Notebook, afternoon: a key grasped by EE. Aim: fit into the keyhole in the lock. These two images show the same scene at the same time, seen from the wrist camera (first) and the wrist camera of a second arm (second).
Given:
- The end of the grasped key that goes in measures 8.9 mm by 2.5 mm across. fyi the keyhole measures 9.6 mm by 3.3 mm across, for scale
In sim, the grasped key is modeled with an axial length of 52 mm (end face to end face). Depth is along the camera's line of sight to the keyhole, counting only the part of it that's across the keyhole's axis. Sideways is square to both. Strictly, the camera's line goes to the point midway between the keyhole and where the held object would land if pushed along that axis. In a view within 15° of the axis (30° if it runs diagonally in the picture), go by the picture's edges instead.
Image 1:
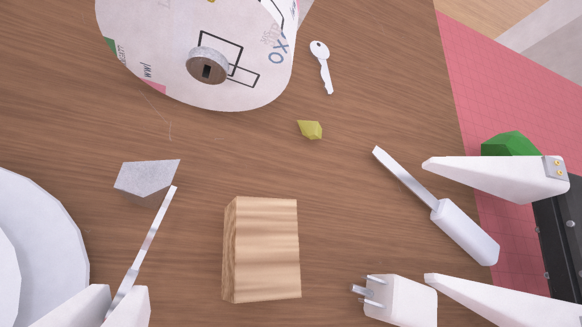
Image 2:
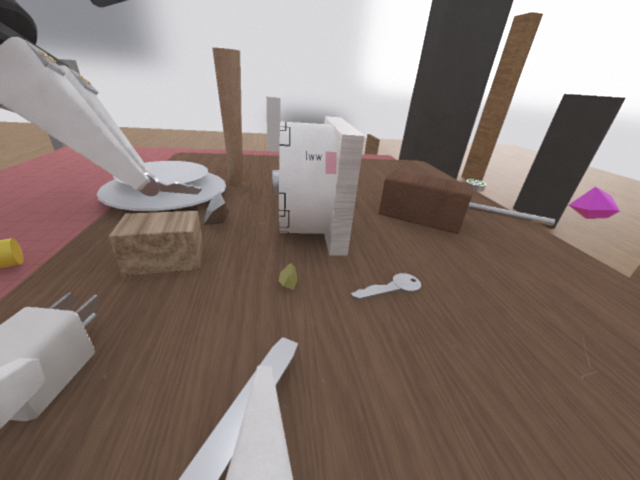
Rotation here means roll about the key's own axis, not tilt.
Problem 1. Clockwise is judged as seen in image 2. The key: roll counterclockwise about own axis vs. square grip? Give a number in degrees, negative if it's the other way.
24

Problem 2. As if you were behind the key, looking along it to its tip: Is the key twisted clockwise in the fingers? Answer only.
yes

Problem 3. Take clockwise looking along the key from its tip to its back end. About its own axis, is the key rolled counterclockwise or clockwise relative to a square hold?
counterclockwise

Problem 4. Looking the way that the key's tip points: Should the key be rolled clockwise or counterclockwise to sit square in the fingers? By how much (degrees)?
counterclockwise, 24 degrees
